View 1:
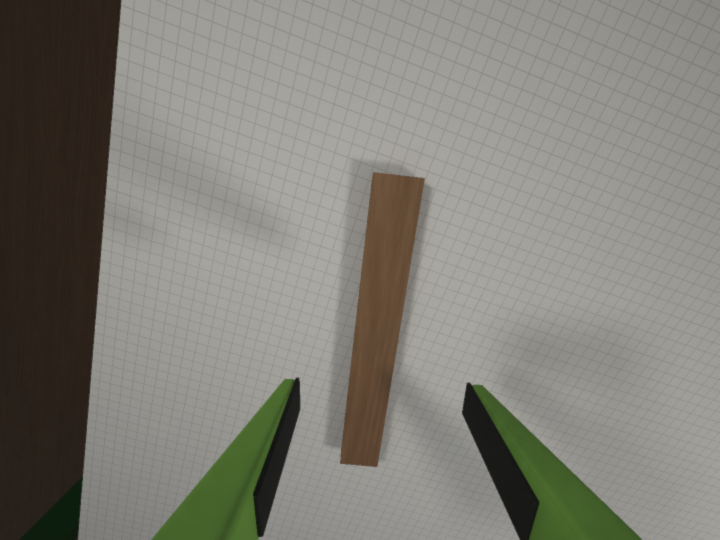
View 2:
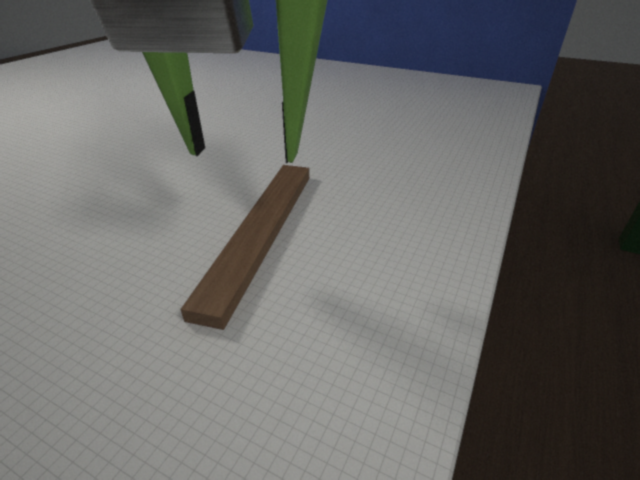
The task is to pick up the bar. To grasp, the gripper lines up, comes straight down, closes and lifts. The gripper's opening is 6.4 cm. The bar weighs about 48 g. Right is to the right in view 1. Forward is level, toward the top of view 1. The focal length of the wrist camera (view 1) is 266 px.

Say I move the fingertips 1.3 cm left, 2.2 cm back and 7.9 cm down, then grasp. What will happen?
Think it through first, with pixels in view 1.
Open fingertips: (309, 338) and (400, 341)
Their height above the table: 0.6 cm
Way in: clear.
The fingers overlap it by 0.7 cm from their tips.
Width at the pads: 2.9 cm
Once gripped, the pads press on it head-on.
Weight: about 48 g
Center of mass: (375, 338), 0.2 cm horizontally from the middle of where it's gripped
The pads can hold that.
Answer: It's held firmly, and lifts cleanly.
